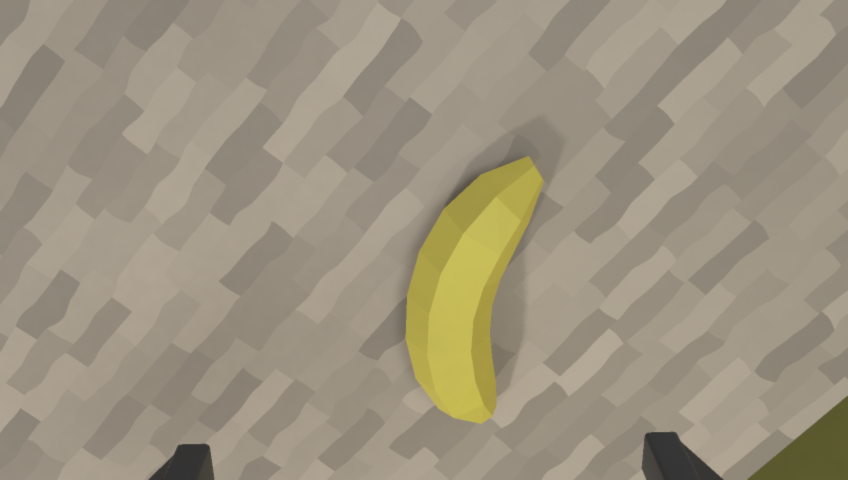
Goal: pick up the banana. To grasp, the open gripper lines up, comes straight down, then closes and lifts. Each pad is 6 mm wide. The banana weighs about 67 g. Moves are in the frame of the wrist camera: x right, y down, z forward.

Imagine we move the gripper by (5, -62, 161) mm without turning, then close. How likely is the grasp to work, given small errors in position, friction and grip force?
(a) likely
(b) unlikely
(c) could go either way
b
